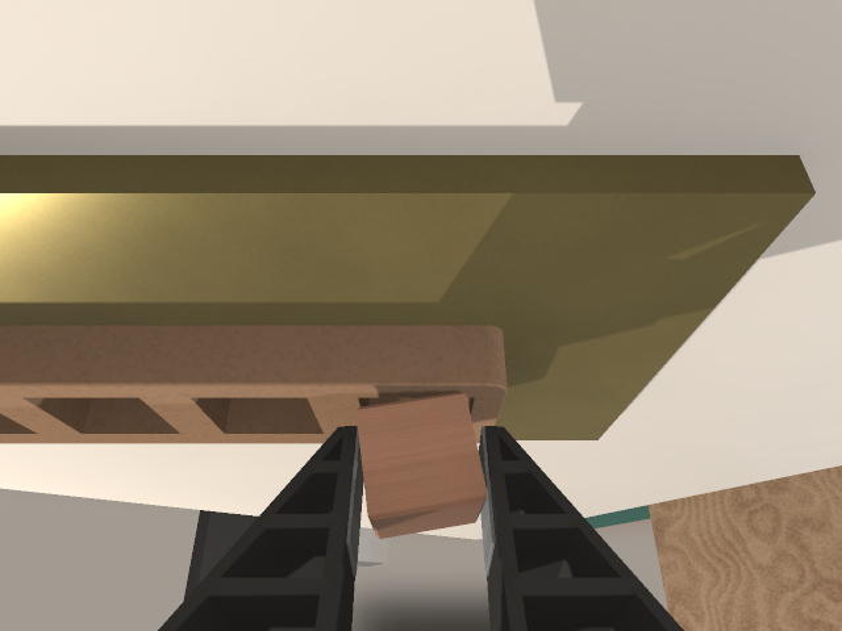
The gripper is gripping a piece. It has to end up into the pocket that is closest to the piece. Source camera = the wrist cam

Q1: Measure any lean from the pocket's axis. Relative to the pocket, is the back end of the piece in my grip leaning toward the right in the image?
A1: Yes

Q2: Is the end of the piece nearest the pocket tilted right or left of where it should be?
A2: left

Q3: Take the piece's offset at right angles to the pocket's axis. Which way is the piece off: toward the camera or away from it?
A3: Toward the camera, 6.2 mm.

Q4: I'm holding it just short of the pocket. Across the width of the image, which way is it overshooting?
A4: To the left.
